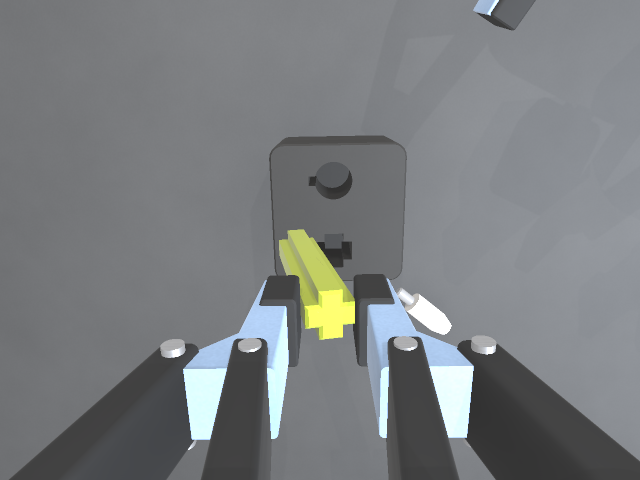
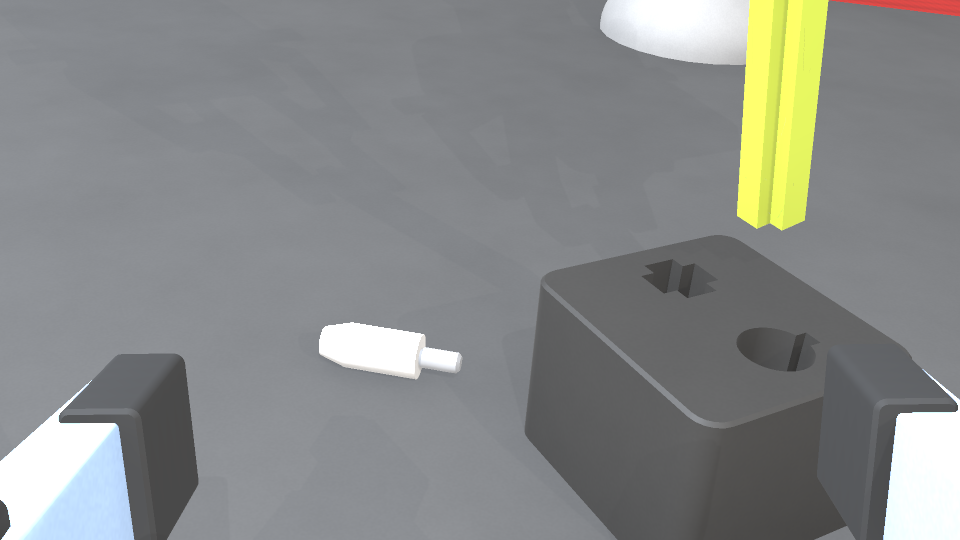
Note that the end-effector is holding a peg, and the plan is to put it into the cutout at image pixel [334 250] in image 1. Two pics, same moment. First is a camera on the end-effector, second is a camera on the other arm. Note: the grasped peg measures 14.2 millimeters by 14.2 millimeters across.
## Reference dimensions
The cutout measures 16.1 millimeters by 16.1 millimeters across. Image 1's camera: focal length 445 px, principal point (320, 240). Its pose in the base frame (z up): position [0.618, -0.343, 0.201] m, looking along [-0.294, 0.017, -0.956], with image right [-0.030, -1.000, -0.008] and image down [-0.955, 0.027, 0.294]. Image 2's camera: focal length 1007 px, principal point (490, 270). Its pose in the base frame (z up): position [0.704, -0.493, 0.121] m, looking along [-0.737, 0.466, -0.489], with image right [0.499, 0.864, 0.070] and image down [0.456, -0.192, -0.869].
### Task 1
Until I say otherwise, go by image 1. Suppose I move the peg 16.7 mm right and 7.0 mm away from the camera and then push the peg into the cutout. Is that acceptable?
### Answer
No. Tilt the peg's rear end 11 degrees left and 2 degrees away from the camera, pivoting on its tip. Then make that move, and slide it straight in.
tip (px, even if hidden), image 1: (295, 245)
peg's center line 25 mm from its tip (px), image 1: (305, 265)
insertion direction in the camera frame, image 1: [0.01, -0.29, 0.96]
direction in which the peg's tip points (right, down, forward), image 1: [-0.19, -0.26, 0.95]
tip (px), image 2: (770, 214)
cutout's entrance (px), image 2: (679, 278)
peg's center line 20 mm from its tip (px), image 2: (777, 136)
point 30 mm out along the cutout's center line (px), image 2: (702, 159)
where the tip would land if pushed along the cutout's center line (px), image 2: (755, 281)
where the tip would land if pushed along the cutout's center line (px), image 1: (298, 234)
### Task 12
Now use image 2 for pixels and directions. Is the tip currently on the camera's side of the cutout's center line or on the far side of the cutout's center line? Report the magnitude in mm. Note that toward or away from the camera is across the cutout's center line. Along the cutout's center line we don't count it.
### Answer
5.9 mm to the far side
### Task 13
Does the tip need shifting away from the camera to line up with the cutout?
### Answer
no
